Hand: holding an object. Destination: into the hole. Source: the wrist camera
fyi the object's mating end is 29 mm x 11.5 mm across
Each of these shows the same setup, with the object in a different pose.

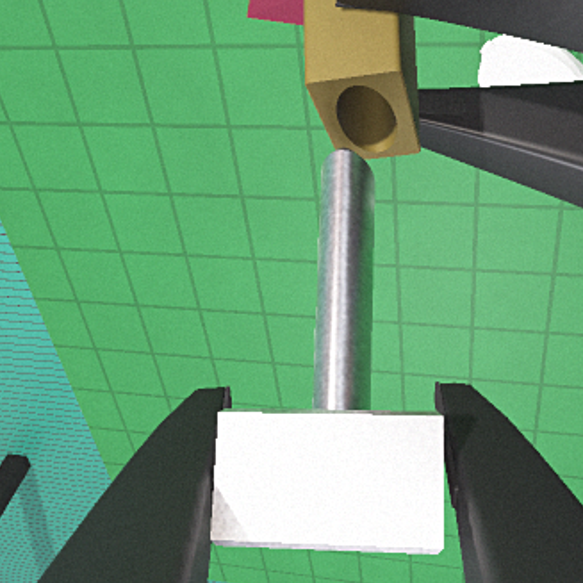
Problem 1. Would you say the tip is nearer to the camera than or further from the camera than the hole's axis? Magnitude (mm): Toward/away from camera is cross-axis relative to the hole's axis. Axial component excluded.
Further, 4 mm
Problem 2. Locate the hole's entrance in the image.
(367, 121)
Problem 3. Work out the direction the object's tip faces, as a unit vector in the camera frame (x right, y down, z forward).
[0.03, -0.97, 0.24]

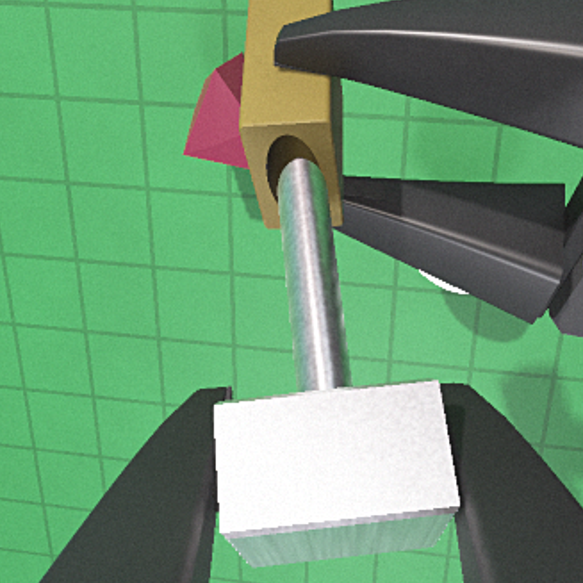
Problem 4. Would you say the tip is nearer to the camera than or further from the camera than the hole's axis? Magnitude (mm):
Further, 2 mm
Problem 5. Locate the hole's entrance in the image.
(295, 180)
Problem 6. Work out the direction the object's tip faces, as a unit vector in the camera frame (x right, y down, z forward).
[-0.11, -0.91, 0.40]

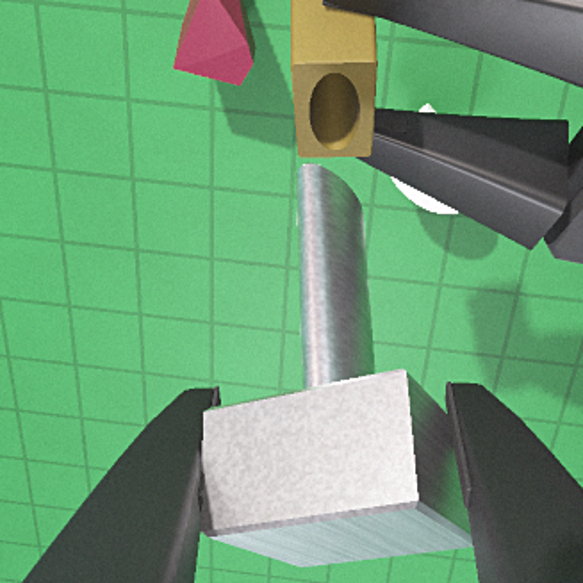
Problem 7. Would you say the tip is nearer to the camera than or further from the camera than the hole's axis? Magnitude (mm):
Nearer, 2 mm
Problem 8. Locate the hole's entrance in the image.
(334, 114)
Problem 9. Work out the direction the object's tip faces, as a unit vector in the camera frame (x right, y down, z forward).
[-0.04, -0.90, 0.43]

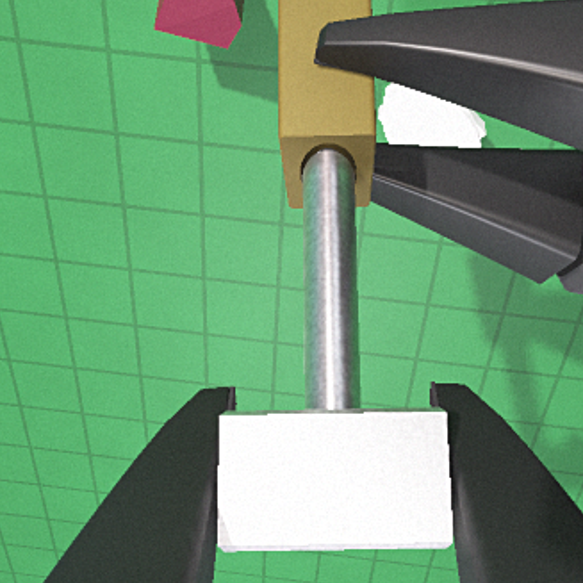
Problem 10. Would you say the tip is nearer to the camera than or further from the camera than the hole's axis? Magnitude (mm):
0 mm
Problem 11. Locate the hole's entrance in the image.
(328, 175)
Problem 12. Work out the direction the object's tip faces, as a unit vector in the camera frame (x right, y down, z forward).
[-0.02, -0.97, 0.25]

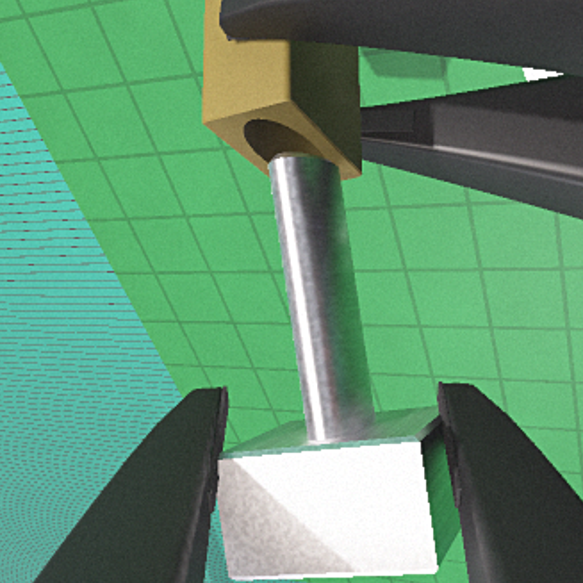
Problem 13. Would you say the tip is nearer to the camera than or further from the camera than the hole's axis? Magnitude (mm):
Nearer, 3 mm
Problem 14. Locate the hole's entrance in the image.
(287, 151)
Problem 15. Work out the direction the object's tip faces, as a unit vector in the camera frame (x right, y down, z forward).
[-0.14, -0.99, -0.01]

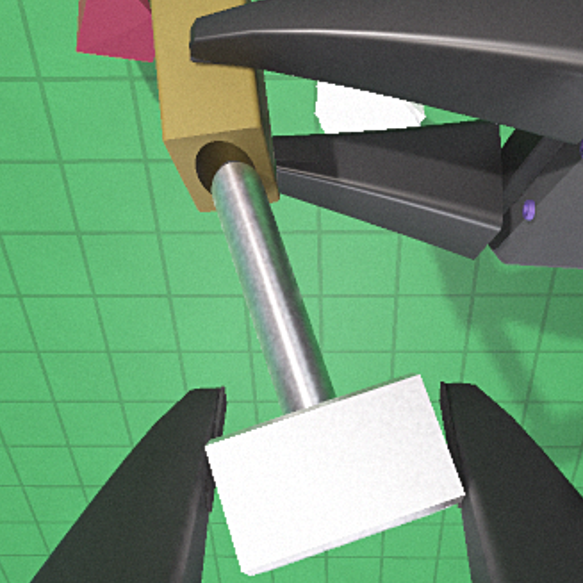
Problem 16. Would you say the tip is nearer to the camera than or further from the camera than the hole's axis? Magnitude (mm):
Further, 5 mm
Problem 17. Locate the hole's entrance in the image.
(227, 174)
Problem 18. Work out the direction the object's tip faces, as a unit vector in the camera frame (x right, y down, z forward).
[-0.32, -0.91, 0.26]

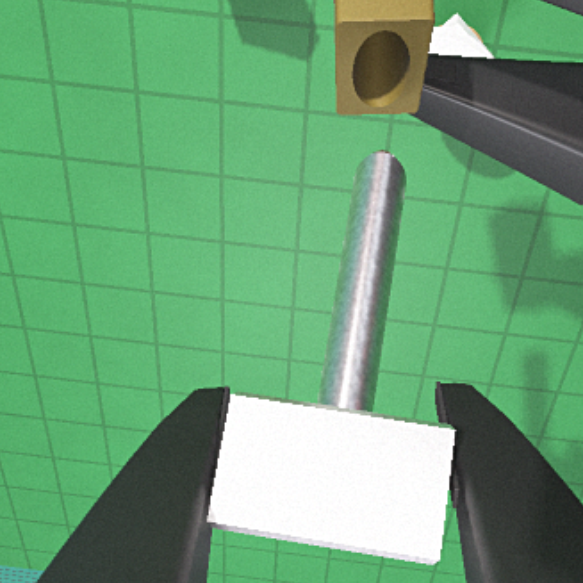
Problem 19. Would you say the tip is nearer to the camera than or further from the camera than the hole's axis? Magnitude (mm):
Further, 7 mm
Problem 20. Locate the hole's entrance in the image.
(381, 72)
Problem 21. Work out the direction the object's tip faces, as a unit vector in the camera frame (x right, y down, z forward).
[0.16, -0.95, 0.25]

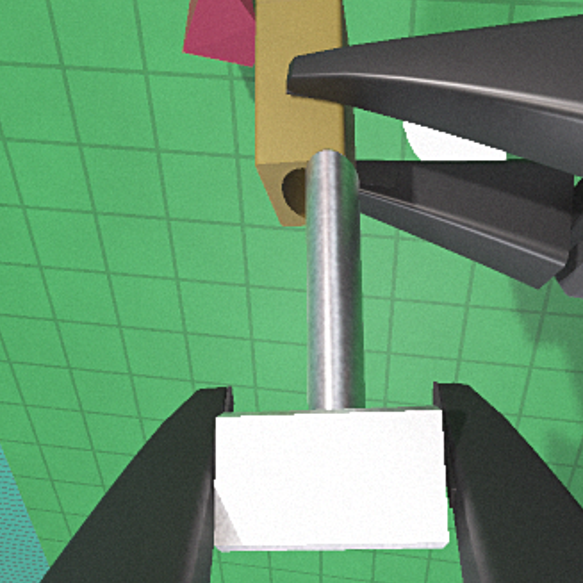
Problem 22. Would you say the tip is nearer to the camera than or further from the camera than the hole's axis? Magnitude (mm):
Nearer, 11 mm
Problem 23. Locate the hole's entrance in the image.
(310, 196)
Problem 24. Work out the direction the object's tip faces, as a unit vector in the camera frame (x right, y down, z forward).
[-0.02, -0.97, 0.25]
